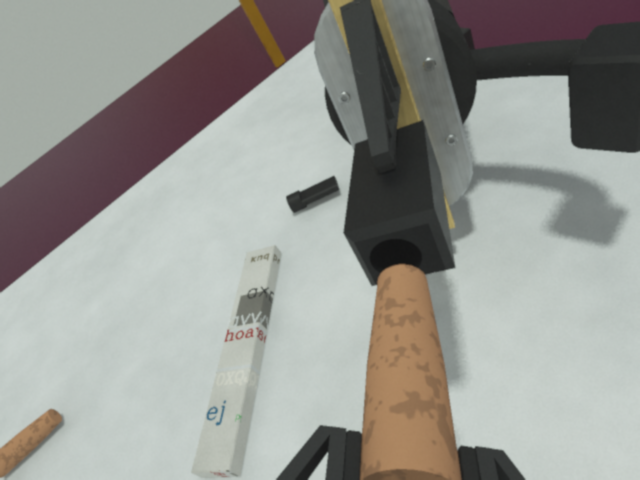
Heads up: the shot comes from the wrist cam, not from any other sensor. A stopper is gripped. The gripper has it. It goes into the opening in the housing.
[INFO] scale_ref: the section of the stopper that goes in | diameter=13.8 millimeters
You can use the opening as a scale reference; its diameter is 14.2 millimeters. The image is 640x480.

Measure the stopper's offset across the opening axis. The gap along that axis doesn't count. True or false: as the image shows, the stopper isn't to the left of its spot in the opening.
True
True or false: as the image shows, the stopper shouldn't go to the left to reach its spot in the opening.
False
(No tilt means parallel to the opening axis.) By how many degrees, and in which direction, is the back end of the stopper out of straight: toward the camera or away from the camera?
3.1°, toward the camera
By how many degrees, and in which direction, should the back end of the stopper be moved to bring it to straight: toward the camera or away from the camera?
3.1°, away from the camera
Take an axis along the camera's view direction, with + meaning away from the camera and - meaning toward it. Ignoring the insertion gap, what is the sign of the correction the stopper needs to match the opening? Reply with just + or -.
+
